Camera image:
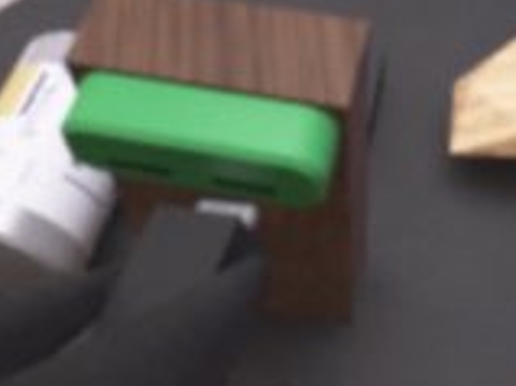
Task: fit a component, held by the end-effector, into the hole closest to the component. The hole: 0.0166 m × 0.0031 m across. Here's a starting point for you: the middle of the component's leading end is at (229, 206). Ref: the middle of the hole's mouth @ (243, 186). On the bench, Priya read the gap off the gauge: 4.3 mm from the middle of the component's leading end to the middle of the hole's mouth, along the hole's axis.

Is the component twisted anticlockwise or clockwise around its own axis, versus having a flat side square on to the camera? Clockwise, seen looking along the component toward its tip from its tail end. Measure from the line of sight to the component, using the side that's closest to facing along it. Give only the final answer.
Anticlockwise
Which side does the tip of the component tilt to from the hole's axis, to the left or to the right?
Right
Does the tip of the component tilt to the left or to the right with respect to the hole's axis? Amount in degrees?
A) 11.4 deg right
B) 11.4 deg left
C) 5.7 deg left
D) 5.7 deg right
D
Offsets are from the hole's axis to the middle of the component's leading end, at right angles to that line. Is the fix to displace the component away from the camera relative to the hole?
No
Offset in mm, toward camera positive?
-4.2 mm
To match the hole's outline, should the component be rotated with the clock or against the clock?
with
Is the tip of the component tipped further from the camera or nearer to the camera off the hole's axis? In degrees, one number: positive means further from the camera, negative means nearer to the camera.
-1.8
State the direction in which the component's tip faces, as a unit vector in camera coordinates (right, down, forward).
[0.30, -0.74, 0.60]
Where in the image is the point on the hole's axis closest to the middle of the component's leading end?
(238, 201)
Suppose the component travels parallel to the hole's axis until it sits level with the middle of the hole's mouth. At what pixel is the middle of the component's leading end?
(234, 191)
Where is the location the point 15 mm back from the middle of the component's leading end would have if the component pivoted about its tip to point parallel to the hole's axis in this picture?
(211, 261)
